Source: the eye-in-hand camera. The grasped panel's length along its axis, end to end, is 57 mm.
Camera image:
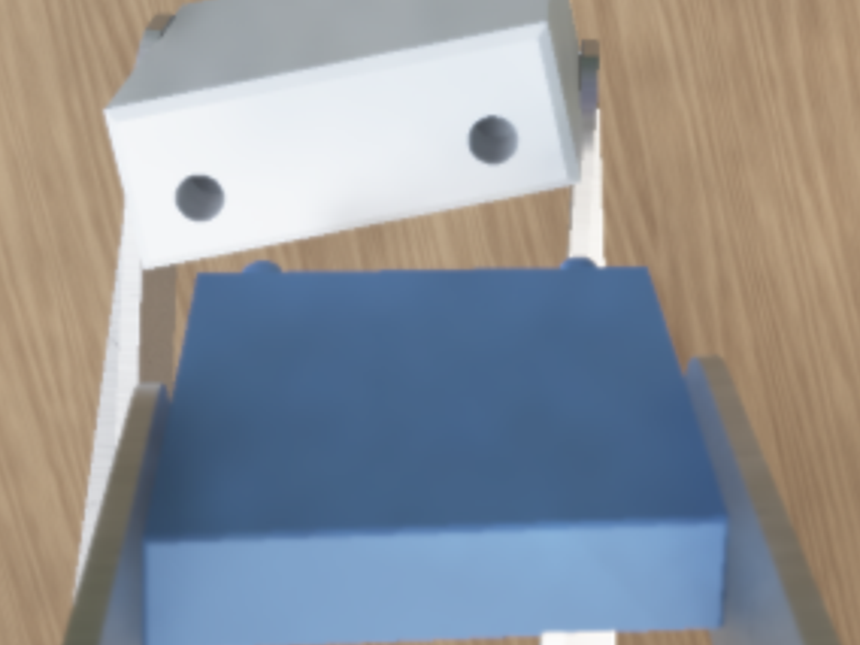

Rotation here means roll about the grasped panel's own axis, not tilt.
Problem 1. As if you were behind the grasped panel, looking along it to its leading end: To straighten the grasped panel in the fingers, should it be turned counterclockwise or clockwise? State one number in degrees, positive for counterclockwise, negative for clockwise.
+2

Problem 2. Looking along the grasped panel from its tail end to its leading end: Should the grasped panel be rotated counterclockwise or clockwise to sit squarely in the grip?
Counterclockwise

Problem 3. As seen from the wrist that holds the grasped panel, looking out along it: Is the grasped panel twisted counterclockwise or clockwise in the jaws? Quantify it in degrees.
2° clockwise

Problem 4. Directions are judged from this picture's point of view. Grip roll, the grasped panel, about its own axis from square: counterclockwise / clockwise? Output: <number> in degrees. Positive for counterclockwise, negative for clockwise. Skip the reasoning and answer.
-2
